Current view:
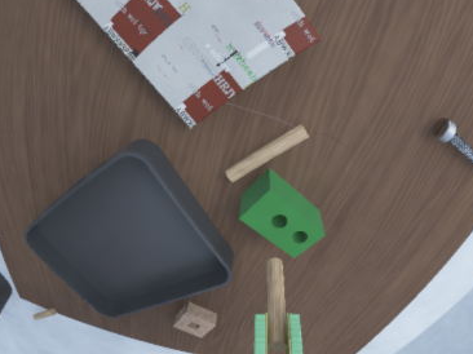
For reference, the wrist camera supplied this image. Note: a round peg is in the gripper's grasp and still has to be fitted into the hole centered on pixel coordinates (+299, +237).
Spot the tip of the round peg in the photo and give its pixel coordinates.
(274, 263)
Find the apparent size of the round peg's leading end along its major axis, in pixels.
15
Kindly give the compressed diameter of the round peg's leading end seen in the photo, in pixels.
11
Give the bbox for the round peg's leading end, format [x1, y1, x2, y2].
[267, 257, 282, 268]
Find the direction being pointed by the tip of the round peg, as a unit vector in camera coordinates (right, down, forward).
[0.00, -0.62, 0.79]
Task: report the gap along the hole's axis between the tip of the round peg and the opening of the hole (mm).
17.7
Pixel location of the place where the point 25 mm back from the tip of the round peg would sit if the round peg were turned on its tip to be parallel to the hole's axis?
(276, 298)
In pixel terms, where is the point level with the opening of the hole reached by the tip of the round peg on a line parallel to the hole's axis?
(274, 242)
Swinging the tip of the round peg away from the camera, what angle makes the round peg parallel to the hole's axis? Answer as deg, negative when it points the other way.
0
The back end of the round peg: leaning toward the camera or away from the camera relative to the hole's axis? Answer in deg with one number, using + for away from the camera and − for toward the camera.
0
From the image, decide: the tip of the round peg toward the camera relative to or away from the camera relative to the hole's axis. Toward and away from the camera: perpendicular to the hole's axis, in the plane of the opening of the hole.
away
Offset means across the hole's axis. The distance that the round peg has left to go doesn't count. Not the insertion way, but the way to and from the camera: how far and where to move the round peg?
2.6 mm closer to the camera
